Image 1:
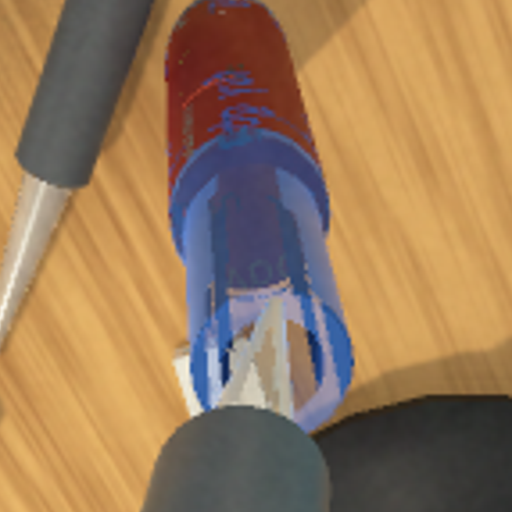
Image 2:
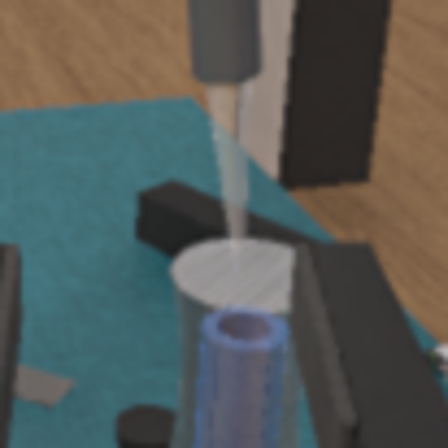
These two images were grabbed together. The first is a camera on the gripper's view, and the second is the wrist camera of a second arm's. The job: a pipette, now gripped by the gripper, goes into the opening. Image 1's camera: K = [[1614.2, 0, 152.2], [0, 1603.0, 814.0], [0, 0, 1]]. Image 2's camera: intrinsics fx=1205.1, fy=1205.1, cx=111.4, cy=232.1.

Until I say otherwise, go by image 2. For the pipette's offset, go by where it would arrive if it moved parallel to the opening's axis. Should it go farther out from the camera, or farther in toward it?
Farther in toward the camera, 10 mm.
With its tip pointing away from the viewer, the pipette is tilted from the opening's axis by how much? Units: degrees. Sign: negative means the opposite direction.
-0.9
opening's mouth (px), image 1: (272, 368)
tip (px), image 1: (275, 306)
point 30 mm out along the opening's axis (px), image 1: (290, 494)
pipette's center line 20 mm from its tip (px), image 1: (261, 377)
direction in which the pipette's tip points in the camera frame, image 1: [0.12, -0.59, 0.80]
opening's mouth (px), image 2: (245, 326)
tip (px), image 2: (239, 272)
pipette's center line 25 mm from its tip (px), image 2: (233, 163)
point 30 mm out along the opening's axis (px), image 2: (256, 196)
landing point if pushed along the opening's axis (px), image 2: (237, 303)
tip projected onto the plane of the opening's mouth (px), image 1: (270, 279)
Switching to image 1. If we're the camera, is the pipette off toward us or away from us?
toward us
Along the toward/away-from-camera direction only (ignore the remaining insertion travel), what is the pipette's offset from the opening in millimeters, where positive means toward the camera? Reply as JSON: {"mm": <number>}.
{"mm": 10}
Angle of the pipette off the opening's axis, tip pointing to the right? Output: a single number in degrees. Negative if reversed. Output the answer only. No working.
6.5
